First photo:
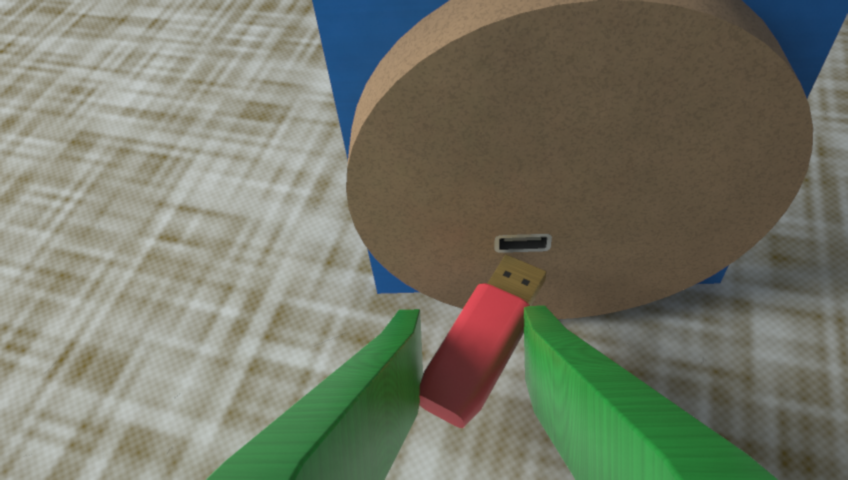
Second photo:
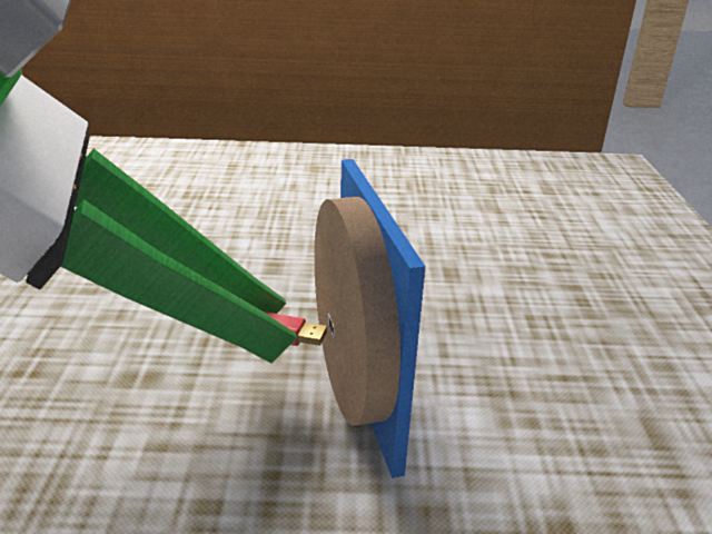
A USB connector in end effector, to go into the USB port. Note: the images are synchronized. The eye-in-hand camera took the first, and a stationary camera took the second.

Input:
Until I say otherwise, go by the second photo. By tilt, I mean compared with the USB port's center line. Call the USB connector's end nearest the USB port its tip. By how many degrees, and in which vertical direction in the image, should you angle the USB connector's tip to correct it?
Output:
16° up
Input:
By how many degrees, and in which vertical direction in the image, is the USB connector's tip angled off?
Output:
16° down
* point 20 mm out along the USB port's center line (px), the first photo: (529, 307)
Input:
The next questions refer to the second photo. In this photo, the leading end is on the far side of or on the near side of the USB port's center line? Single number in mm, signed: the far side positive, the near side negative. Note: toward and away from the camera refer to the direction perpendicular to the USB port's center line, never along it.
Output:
2.5
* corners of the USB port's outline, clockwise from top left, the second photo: (328, 314), (334, 329), (334, 337), (328, 323)
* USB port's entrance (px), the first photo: (522, 243)
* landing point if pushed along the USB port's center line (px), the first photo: (524, 254)
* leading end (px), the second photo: (323, 335)
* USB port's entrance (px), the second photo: (331, 326)
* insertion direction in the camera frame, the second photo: [0.97, -0.10, 0.23]
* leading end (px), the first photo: (525, 266)
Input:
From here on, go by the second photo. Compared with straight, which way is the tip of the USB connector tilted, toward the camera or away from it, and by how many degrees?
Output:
Toward the camera, 26°
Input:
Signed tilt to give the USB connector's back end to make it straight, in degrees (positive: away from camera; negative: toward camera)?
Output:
-26°
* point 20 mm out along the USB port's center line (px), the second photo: (292, 330)
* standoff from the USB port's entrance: 4.1 mm
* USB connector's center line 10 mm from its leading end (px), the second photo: (305, 332)
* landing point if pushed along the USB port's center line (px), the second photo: (331, 334)
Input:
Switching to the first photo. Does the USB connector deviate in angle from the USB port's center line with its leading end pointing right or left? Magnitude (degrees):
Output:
30° right
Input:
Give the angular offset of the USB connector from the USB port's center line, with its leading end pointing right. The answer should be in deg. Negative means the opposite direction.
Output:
30
